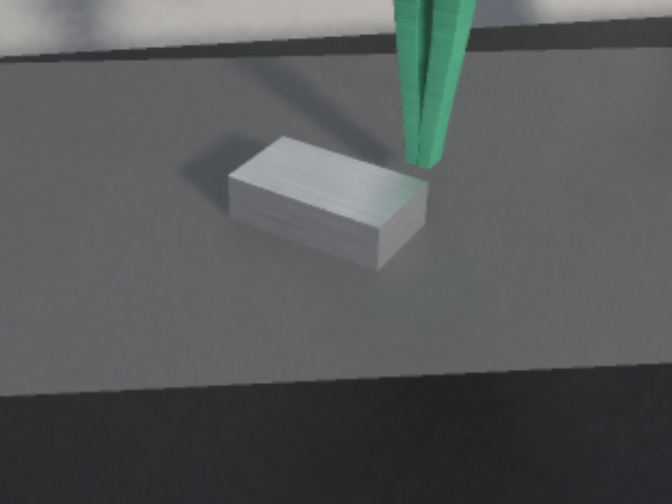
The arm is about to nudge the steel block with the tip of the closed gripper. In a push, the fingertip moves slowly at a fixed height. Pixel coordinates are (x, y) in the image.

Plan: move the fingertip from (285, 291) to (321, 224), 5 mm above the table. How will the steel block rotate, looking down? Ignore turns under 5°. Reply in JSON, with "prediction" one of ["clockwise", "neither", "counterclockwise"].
{"prediction": "neither"}
